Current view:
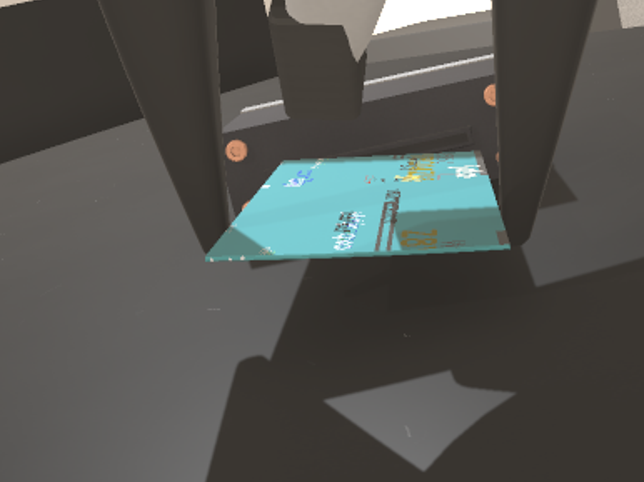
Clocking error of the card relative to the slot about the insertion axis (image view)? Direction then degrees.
CW 9 deg
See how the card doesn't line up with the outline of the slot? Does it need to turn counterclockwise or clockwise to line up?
counterclockwise
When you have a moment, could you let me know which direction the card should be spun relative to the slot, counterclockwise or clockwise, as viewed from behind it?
Counterclockwise
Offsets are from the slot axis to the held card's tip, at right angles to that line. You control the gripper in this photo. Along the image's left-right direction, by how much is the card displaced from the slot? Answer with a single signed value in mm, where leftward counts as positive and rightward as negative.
-3.6 mm
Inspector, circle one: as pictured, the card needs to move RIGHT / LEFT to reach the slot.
Left
